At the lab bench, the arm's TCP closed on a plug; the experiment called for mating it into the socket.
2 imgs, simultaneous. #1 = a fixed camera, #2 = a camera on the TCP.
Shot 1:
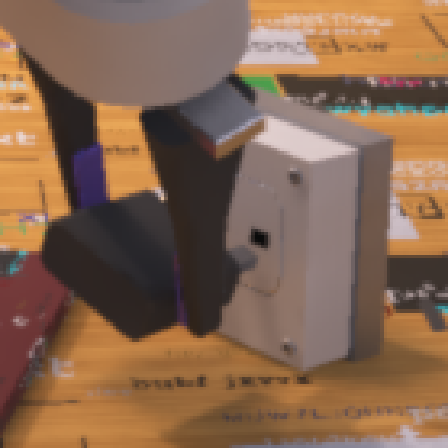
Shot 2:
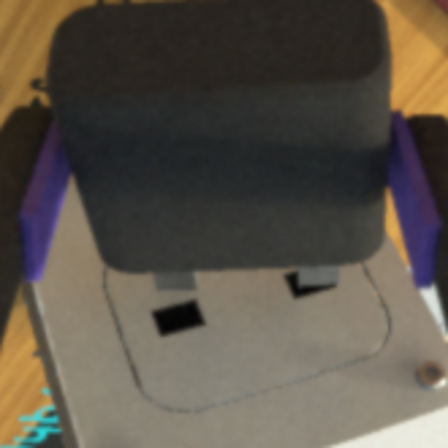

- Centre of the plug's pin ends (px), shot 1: (223, 234)
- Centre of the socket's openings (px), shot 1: (233, 227)
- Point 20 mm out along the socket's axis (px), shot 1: (179, 242)
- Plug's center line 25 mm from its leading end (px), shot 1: (162, 255)
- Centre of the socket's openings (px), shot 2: (245, 299)
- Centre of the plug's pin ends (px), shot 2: (248, 278)
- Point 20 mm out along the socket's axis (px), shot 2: (249, 221)
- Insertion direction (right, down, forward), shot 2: [0.00, 0.70, 0.72]
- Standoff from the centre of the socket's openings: 2.9 mm
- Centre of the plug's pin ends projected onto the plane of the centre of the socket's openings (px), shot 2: (247, 289)
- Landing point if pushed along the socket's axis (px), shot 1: (230, 231)
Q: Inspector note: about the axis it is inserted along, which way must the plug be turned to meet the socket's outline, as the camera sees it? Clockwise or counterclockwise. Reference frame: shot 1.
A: counterclockwise
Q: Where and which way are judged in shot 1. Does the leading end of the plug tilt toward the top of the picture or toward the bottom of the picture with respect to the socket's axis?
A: Up
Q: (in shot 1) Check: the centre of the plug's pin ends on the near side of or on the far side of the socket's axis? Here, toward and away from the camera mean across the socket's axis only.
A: Far side
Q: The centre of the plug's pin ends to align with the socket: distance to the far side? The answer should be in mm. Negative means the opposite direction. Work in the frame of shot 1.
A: -1.6
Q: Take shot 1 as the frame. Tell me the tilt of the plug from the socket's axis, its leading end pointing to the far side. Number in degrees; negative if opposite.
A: +5.9
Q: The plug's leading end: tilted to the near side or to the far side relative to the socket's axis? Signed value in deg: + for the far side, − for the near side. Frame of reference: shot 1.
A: +5.9
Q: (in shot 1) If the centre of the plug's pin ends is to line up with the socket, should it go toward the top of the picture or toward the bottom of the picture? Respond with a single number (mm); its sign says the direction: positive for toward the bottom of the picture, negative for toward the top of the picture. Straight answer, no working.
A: -1.0
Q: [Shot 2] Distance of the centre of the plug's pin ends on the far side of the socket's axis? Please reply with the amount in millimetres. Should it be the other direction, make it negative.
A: +1.9
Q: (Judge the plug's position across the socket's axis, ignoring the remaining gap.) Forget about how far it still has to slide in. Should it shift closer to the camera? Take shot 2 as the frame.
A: Yes
